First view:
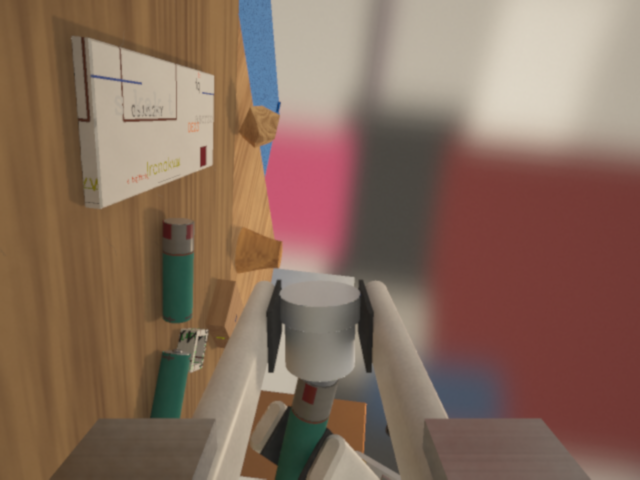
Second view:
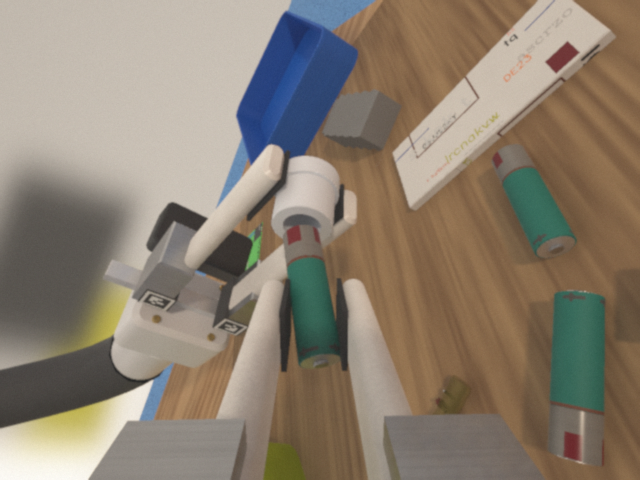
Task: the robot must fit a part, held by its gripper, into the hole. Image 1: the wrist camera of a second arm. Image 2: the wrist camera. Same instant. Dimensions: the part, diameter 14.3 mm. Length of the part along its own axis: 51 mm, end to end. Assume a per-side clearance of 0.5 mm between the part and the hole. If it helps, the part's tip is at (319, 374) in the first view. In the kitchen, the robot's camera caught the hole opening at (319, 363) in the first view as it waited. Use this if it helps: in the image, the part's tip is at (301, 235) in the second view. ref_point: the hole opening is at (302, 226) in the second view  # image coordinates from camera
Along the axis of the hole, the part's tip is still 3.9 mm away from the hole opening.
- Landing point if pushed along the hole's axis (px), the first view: (319, 364)
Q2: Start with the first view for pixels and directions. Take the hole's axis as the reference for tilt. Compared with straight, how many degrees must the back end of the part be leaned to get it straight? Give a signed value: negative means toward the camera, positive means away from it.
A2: -6°
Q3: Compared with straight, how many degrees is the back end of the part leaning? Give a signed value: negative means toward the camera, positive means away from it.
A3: +6°
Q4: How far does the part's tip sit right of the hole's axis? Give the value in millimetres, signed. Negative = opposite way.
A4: -0.2
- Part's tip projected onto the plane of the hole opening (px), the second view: (302, 227)
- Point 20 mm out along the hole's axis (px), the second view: (296, 269)
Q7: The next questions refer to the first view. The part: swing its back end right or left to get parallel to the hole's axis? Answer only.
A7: Right
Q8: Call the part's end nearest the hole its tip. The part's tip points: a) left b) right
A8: b
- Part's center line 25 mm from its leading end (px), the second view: (309, 292)
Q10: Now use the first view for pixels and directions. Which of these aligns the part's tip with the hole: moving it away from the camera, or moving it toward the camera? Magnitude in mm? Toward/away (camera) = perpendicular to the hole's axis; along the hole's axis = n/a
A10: 0.4 mm away
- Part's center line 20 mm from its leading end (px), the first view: (307, 420)
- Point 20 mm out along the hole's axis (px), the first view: (319, 414)
